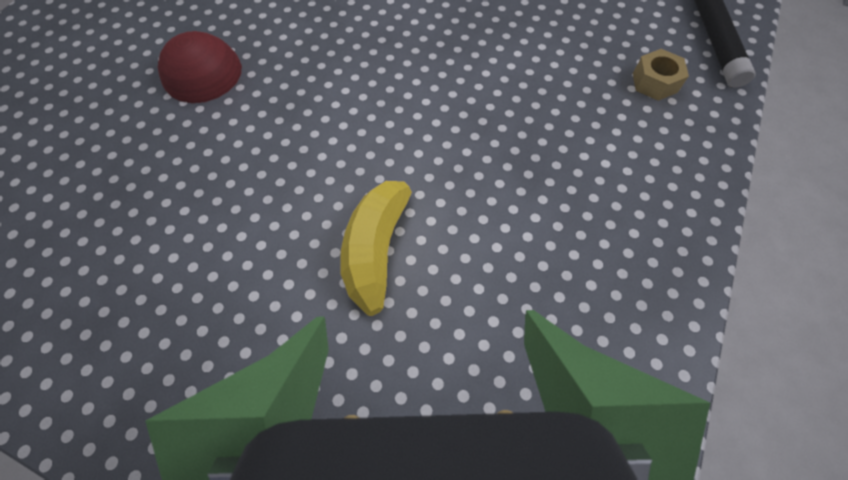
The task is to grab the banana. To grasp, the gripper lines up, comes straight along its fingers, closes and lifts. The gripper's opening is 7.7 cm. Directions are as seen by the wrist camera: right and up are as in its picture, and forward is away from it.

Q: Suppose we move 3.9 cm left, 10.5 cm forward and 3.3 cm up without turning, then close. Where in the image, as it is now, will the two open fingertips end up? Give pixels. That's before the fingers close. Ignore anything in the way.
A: [301, 244] and [424, 240]

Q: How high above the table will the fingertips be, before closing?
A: 1.2 cm

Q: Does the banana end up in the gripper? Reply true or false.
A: true

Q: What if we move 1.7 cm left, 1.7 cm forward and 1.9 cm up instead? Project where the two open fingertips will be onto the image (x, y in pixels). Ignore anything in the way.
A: [294, 280] and [474, 274]

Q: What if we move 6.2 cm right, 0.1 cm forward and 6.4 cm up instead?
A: [486, 170] and [682, 164]

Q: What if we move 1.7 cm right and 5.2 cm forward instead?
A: [383, 311] and [535, 307]

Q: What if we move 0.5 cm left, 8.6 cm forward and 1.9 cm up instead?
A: [349, 269] and [482, 265]

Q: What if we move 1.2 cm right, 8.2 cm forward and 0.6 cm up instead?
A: [378, 292] and [513, 288]

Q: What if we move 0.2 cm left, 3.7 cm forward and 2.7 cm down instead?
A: [339, 374] and [503, 369]

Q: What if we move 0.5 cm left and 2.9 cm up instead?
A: [312, 259] and [510, 252]

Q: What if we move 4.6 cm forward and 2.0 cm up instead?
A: [347, 272] and [503, 267]
